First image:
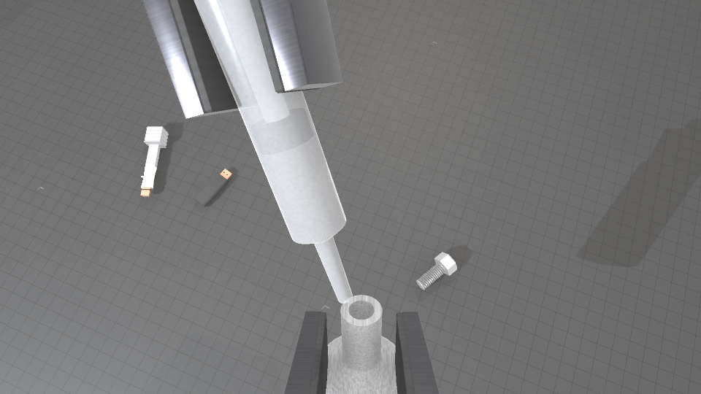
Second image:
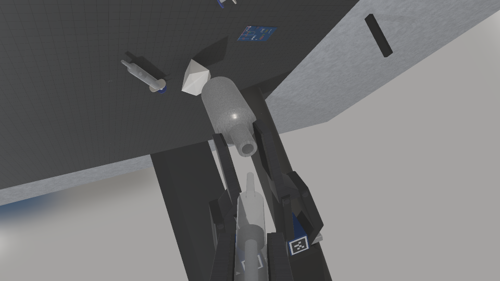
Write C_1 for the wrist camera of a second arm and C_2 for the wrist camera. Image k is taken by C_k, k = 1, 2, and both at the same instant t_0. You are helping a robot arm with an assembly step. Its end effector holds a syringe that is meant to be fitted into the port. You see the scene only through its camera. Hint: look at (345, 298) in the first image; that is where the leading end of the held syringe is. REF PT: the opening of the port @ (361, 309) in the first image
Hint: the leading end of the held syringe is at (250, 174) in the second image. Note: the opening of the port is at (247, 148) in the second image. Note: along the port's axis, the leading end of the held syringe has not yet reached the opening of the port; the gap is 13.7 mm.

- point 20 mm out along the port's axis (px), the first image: (361, 259)
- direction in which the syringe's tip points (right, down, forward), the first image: [0.29, 0.87, 0.39]
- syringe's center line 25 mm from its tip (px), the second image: (250, 203)
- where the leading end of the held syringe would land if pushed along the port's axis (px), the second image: (243, 161)
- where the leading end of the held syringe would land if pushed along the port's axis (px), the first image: (346, 332)
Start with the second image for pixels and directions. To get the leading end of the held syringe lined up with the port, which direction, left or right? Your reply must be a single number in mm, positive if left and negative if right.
-5.7
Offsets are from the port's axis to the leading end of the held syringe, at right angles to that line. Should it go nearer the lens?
Yes
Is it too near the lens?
No
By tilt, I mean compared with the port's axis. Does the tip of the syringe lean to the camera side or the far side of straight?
It leans to the far side, by 9°.
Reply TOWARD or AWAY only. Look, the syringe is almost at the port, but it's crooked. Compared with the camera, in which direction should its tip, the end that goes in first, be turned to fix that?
TOWARD
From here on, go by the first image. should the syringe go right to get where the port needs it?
yes
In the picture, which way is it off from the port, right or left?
left
